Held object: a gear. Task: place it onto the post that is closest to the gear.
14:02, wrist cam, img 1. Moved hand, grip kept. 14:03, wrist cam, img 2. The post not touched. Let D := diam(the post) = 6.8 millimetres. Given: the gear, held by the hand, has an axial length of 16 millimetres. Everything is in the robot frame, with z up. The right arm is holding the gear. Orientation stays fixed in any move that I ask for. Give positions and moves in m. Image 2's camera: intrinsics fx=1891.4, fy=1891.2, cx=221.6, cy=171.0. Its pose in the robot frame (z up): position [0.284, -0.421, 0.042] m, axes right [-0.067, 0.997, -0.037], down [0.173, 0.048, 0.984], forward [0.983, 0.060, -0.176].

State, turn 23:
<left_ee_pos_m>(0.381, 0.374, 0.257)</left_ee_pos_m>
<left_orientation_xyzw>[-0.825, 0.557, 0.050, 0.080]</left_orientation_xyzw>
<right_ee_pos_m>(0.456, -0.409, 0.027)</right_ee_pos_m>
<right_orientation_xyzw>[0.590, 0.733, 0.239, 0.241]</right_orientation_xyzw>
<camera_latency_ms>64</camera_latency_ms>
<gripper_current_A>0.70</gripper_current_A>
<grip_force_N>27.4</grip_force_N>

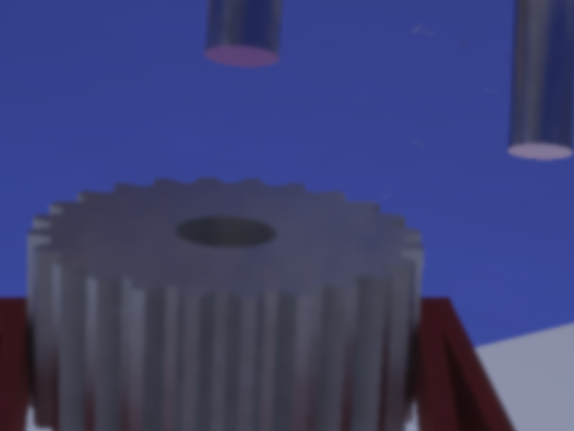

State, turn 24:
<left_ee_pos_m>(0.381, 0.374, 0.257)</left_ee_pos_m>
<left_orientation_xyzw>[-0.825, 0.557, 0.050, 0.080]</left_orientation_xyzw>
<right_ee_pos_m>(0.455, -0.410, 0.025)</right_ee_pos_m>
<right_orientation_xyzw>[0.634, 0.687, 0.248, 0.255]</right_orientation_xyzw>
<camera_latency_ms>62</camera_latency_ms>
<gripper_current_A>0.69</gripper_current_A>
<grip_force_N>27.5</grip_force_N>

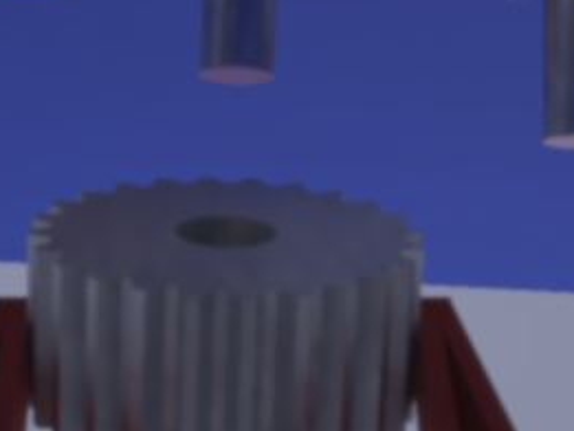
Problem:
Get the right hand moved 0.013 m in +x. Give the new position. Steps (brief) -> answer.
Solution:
Now at (0.455, -0.410, 0.025)
Move by (0.013, 0.000, 0.000)
x: 0.455 + 0.013 = 0.468
y: -0.410 + 0.000 = -0.410
z: 0.025 + 0.000 = 0.025
Answer: (0.468, -0.410, 0.025)
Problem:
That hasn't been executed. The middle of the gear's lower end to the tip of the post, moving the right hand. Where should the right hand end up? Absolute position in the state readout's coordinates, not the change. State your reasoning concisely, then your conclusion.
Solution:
Now at (0.455, -0.410, 0.025)
Move by (0.001, 0.001, -0.015)
x: 0.455 + 0.001 = 0.456
y: -0.410 + 0.001 = -0.409
z: 0.025 - 0.015 = 0.010
Answer: (0.456, -0.409, 0.010)
